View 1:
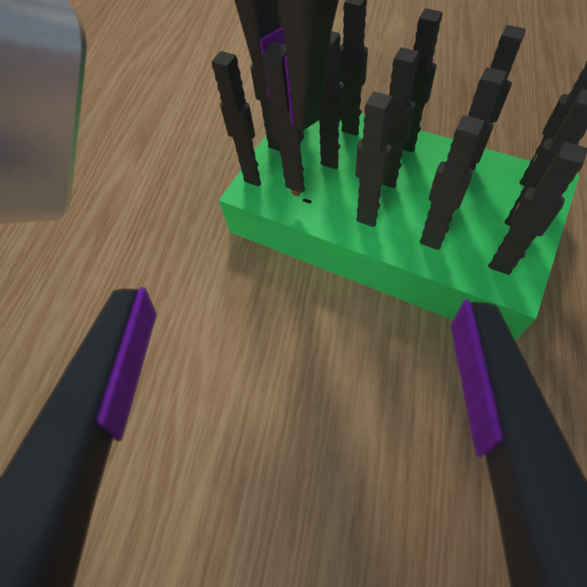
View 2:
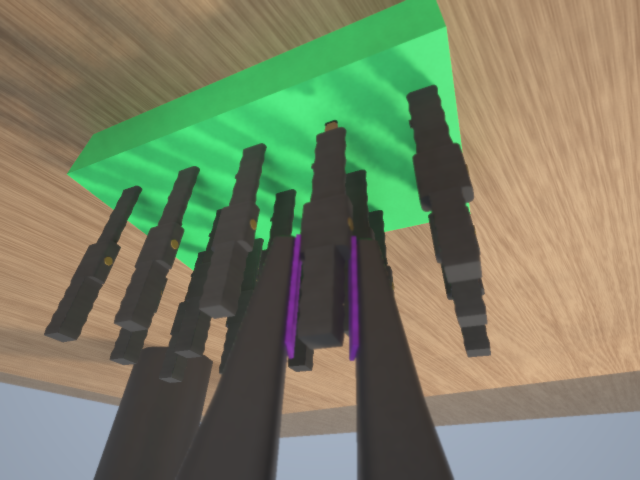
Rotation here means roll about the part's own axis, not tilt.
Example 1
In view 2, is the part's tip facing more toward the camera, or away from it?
away
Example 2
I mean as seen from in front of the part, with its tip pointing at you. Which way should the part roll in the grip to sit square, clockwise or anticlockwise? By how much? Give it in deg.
23° anticlockwise
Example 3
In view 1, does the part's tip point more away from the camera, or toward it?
away
